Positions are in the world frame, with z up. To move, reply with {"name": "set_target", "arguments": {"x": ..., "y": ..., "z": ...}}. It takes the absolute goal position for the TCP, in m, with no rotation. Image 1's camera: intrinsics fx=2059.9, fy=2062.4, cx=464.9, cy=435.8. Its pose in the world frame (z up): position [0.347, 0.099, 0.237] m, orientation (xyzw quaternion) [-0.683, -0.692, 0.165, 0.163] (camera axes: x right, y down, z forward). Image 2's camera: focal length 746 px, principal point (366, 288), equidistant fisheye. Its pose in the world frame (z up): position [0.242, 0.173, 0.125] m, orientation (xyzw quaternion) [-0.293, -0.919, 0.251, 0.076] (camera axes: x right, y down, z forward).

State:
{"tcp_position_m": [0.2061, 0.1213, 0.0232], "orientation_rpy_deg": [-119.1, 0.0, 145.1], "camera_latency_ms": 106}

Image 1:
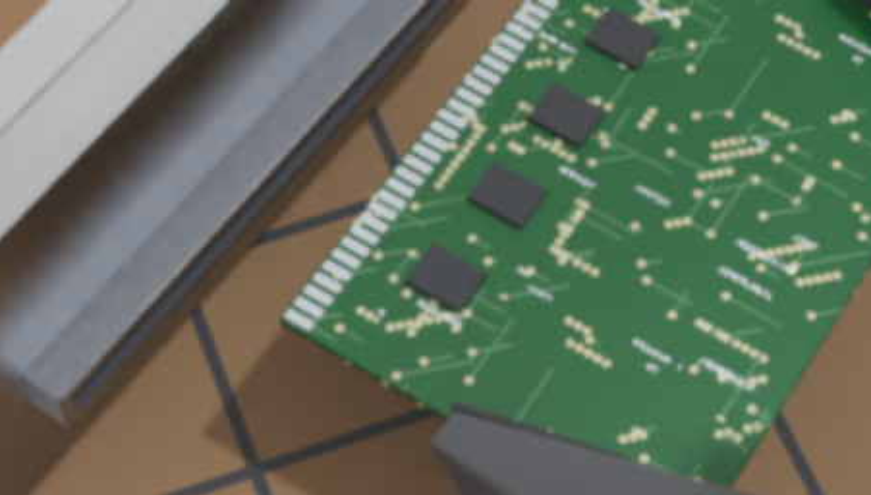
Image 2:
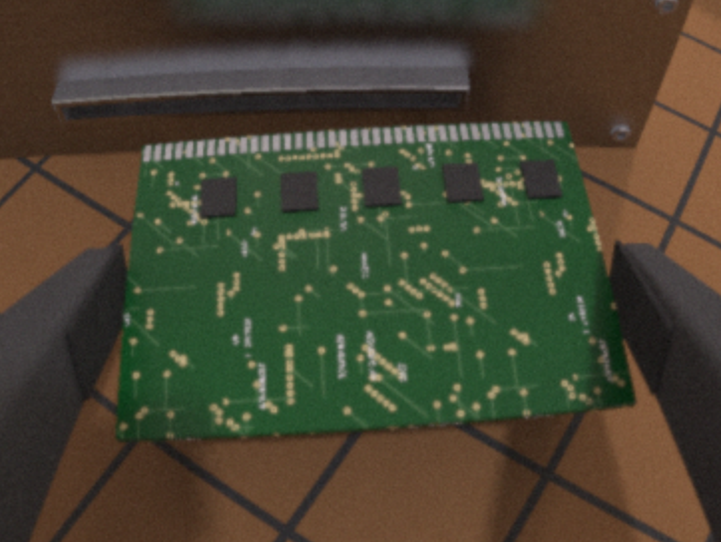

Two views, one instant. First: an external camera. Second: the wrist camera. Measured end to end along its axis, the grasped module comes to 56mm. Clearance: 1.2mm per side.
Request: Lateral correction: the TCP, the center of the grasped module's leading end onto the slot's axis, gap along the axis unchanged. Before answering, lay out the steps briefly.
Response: Now at [0.2061, 0.1213, 0.0232]
Move by [0.0167, -0.0117, -0.0040]
x: 0.2061 + 0.0167 = 0.2228
y: 0.1213 - 0.0117 = 0.1096
z: 0.0232 - 0.0040 = 0.0192
Final answer: {"name": "set_target", "arguments": {"x": 0.2228, "y": 0.1096, "z": 0.0192}}
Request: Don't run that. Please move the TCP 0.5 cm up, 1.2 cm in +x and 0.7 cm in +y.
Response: {"name": "set_target", "arguments": {"x": 0.2181, "y": 0.1283, "z": 0.0282}}
